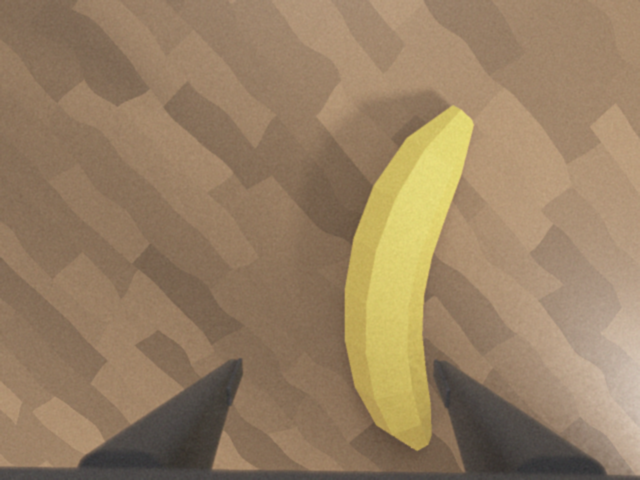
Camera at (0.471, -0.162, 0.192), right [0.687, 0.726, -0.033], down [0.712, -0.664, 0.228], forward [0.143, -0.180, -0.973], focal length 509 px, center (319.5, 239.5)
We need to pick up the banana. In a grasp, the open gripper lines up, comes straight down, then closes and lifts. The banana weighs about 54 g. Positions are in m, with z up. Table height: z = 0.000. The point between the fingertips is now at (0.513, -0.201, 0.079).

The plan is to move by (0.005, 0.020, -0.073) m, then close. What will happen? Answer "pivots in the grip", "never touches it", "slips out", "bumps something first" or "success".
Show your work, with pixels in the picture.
Open fingertips: (323, 251) and (445, 251)
Their height above the table: 0.006 m
Way in: clear.
The fingers overlap it by 0.020 m from their tips.
Width at the pads: 0.029 m
Once gripped, the pads press on it about 10° from head-on.
Weight: about 54 g
Center of mass: (397, 293), 0.015 m horizontally from the middle of where it's gripped
The pads can hold that.
Answer: success

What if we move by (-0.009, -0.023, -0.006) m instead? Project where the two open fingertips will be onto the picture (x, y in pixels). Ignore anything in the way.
(162, 385) and (338, 387)

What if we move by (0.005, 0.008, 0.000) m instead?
(281, 362) and (473, 363)
